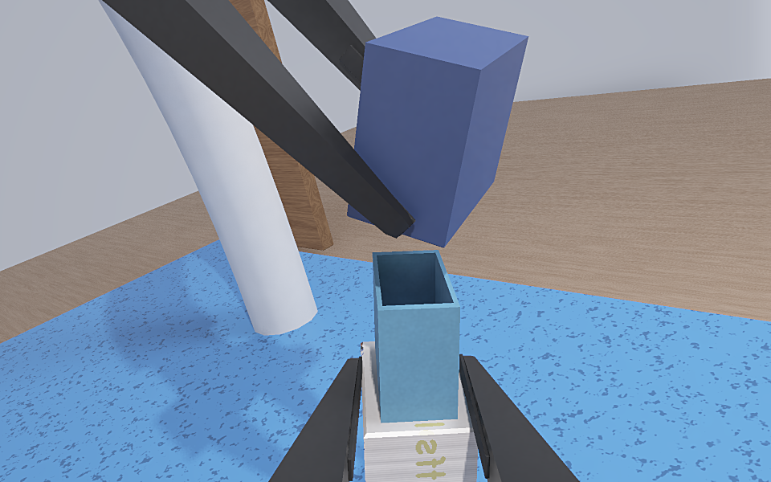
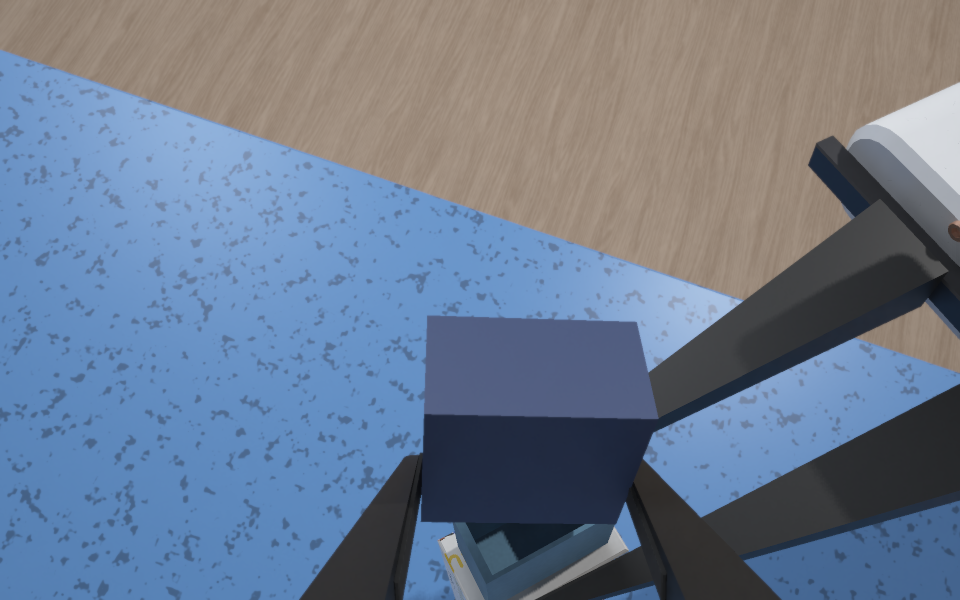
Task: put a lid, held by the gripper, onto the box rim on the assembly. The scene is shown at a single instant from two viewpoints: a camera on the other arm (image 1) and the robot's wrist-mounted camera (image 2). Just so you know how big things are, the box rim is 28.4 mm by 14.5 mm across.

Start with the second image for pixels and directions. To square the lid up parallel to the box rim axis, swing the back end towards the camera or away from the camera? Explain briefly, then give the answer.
Leading end at (516, 475)
20 mm back along its center line: (529, 405)
If it were straight, that would be at (516, 430)
The difference has a component of 26.4 px away from the camera
At about 6.11 px/mm, that's 26.4 / 6.11 = 4.3 mm
Its back end leans asin(4.3 / 20) = 12° that way, so its leading end points towards the camera
Answer: towards

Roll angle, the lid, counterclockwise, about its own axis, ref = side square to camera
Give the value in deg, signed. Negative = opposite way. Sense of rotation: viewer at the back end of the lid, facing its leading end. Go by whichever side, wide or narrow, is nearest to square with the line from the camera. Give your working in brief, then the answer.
Across its leading end, its midline runs from (422, 474) to (608, 477)
Square to the camera, that would run from (425, 456) to (608, 495)
So it's rolled about 13° counterclockwise
Answer: 13

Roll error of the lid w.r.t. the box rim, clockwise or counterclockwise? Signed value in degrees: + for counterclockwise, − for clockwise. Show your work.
Across its leading end, its midline runs from (422, 474) to (608, 477)
Matched to the box rim, that would run from (431, 512) to (593, 442)
So it's rolled about 26° clockwise
Answer: -26

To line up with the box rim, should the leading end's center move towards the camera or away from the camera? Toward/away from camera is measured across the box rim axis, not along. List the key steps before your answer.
The second image: leading end at (516, 475), box rim at (535, 511)
The first image: leading end at (426, 198), box rim at (411, 276)
Let g be the gap along the axis, d the offset away from the second image's camera, and s the offset to the right in the second image
s ≈ -3.8 mm
In the second image it looks 5.6 mm out along the axis: 0.29 g + 0.96 d + 0.04 s = 5.6
In the first image it looks 14.9 mm out along the axis: 0.92 g - 0.18 d - 0.35 s = 14.9
Solving: g = 15.0 mm, d = 1.5 mm
Answer: towards

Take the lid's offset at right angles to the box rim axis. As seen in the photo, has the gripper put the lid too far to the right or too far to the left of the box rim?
It has put it too far to the left.

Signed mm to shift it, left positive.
-3.8 mm

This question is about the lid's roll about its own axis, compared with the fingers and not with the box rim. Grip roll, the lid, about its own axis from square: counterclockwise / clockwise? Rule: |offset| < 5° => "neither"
neither

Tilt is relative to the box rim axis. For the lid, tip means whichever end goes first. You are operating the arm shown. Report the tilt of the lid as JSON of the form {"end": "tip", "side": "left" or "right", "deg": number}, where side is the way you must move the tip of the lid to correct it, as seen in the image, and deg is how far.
{"end": "tip", "side": "right", "deg": 5}

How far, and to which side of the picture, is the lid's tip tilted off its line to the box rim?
5° to the left
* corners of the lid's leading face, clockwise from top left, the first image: (346, 217), (413, 159), (493, 183), (444, 249)
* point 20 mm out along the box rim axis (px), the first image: (410, 177)
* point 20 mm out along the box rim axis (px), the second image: (538, 475)
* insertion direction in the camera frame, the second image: [0.03, 0.53, 0.85]
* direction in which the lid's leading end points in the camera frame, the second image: [-0.07, 0.69, 0.72]
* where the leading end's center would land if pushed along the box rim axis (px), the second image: (515, 502)
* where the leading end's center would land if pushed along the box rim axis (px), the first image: (426, 271)
